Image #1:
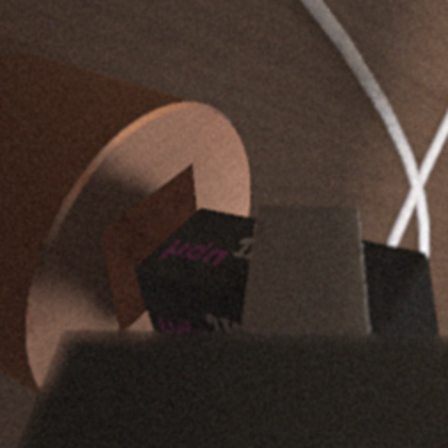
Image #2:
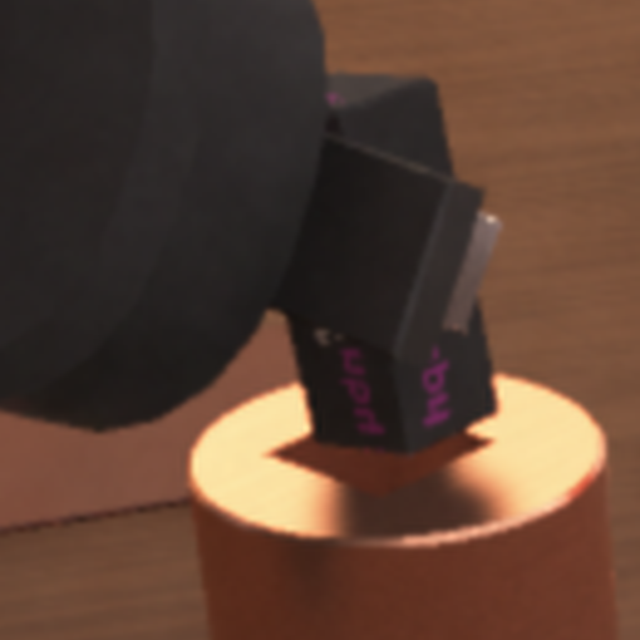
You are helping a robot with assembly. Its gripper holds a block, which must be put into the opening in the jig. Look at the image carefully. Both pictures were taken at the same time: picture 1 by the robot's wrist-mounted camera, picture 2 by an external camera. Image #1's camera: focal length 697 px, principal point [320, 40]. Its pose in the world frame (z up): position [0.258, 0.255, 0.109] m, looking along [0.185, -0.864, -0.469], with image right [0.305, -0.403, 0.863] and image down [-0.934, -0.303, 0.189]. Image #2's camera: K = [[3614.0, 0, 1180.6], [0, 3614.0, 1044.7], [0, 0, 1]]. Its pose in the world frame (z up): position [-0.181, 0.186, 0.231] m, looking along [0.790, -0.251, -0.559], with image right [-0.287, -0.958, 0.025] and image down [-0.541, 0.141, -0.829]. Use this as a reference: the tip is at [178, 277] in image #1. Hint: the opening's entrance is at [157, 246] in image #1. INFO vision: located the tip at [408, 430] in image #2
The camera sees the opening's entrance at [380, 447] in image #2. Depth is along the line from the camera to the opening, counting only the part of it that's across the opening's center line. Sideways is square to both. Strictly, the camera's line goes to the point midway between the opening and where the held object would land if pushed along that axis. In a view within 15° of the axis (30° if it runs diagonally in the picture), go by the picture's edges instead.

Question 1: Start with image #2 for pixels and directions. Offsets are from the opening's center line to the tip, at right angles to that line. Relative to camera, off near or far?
Near

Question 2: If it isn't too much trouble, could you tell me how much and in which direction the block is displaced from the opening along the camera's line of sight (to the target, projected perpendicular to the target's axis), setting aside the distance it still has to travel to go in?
3.4 mm toward the camera

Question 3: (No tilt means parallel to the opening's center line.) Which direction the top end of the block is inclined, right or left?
It is inclined to the left.

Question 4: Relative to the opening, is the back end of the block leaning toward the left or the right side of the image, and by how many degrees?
Toward the left side, 6 degrees

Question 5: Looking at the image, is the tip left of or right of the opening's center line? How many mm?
Right, 3.6 mm

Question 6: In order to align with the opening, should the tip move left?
Yes

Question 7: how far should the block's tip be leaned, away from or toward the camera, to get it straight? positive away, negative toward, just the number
+8°
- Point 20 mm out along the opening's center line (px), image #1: [259, 290]
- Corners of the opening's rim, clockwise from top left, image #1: [101, 231], [192, 162], [202, 258], [119, 336]
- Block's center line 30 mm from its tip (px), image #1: [338, 320]
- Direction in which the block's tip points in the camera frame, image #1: [-0.86, -0.03, 0.51]
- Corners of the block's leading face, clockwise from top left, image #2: [322, 444], [406, 406], [494, 417], [410, 456]
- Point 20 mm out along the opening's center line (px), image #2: [363, 294]
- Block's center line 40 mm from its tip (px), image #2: [339, 103]
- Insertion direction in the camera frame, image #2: [-0.02, 0.83, 0.56]
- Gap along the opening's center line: 3.5 mm
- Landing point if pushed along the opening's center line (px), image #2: [411, 457]
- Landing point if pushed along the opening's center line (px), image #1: [161, 269]
